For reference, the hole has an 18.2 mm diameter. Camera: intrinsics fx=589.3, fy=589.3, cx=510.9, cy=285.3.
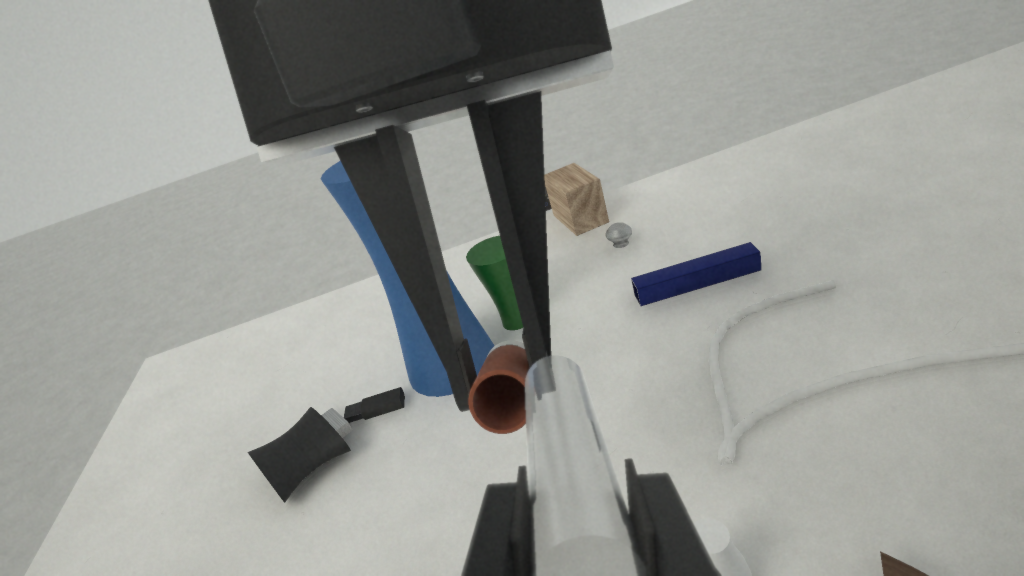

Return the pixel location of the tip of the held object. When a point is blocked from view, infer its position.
[554, 383]
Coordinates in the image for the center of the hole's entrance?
[501, 402]
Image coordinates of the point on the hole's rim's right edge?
[529, 407]
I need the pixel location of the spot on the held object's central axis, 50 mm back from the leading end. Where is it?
[570, 471]
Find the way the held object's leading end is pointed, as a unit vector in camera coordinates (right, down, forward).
[0.01, -0.19, 0.98]
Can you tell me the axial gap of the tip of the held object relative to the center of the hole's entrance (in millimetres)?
20 mm
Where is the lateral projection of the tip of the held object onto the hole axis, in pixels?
[495, 423]
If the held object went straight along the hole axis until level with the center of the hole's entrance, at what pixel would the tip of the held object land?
[554, 366]
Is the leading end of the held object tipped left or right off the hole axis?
Left
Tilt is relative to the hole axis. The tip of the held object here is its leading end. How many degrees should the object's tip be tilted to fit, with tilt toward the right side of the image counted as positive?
4°
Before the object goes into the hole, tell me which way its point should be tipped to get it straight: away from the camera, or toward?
Away
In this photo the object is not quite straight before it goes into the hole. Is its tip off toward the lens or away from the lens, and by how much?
Toward the lens, 4°
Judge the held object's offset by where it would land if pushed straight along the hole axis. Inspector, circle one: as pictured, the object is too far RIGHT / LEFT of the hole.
Right
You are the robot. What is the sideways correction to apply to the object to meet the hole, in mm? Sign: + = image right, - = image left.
-15 mm
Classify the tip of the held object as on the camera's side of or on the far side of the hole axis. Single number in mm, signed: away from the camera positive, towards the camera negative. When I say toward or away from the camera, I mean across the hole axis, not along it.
-14
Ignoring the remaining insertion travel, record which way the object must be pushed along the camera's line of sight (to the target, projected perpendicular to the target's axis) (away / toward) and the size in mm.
Away, 14 mm
